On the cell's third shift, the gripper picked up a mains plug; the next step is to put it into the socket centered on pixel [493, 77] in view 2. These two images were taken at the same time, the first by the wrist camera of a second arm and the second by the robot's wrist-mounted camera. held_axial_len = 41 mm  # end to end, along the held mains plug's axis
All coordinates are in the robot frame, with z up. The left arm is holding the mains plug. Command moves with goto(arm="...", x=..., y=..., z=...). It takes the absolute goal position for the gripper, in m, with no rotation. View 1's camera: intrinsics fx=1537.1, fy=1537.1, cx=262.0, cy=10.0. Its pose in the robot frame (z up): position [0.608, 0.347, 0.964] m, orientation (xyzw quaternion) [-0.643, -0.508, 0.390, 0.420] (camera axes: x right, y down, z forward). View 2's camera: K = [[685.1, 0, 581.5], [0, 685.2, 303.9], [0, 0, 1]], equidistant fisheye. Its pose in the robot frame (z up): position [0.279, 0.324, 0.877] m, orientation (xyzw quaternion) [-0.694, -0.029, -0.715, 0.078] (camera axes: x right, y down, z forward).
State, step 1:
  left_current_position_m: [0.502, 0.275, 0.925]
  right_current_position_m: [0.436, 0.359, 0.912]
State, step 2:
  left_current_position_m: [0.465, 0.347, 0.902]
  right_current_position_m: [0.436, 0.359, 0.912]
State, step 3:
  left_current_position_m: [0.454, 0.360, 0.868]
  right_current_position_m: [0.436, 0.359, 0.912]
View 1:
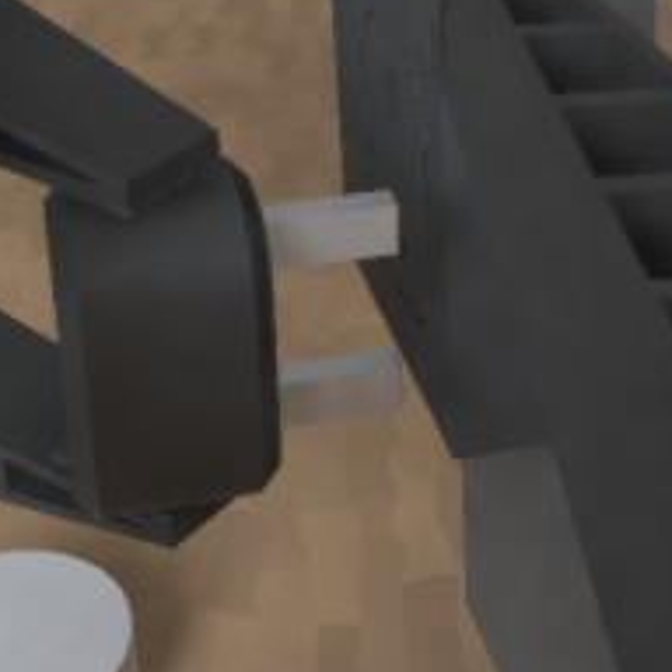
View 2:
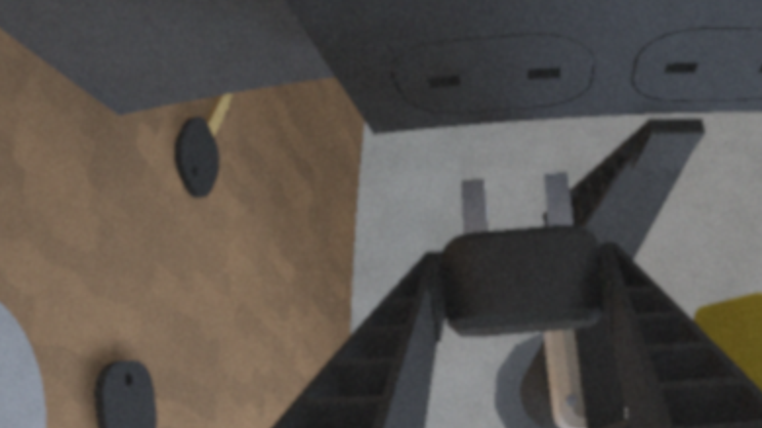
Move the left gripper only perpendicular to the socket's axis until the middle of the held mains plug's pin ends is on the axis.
goto(arm="left", x=0.415, y=0.360, z=0.867)
